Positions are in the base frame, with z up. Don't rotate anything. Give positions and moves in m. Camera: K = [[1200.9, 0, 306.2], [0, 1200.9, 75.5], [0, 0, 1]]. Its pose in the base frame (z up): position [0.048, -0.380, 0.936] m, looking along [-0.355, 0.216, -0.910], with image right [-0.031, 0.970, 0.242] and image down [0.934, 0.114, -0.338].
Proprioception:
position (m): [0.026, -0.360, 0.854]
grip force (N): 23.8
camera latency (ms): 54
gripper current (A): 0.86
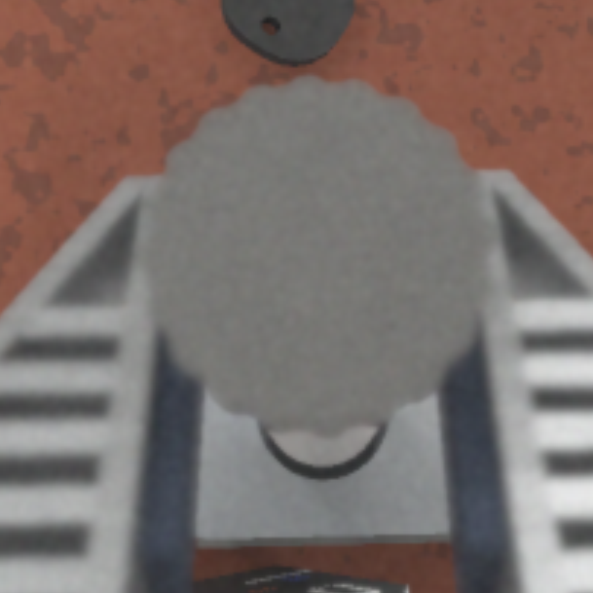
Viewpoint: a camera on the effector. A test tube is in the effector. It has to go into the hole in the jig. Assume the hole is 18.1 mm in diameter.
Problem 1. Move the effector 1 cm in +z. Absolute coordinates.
[0.026, -0.360, 0.864]

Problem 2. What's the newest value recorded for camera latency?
54 ms
